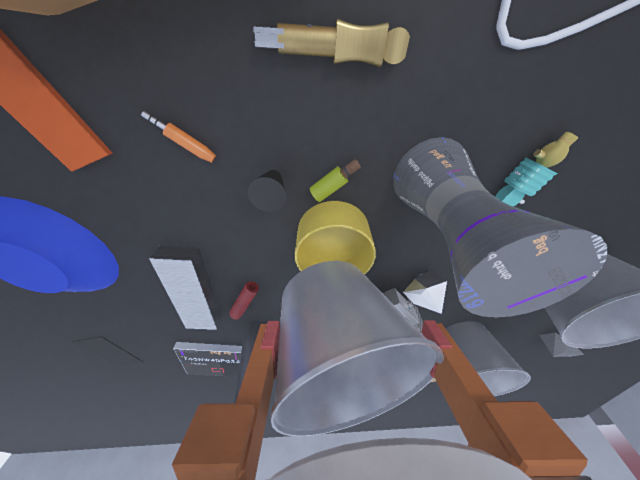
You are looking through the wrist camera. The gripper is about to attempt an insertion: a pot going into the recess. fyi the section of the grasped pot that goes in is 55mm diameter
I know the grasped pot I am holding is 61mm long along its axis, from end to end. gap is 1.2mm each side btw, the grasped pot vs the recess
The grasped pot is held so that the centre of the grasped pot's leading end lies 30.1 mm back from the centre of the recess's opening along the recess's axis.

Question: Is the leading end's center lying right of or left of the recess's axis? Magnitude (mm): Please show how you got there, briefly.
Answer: Leading end at (324, 293), recess at (335, 258)
Gap along the axis ≈ 30.1 mm
Pushed straight in, it lands at (323, 260)
Its miss has a component of 11.5 px left
Scale that way ≈ 1.34 px/mm
Offset = 11.5 / 1.34 = 8.6 mm
Final answer: left, 8.6 mm
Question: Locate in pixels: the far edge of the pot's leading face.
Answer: (326, 317)
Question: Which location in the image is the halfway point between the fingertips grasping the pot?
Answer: (350, 335)
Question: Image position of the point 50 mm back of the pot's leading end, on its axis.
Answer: (353, 371)
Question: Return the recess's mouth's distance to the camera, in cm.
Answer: 17.3 cm
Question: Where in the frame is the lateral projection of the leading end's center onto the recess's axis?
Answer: (337, 290)
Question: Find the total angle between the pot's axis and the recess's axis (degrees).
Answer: 15°
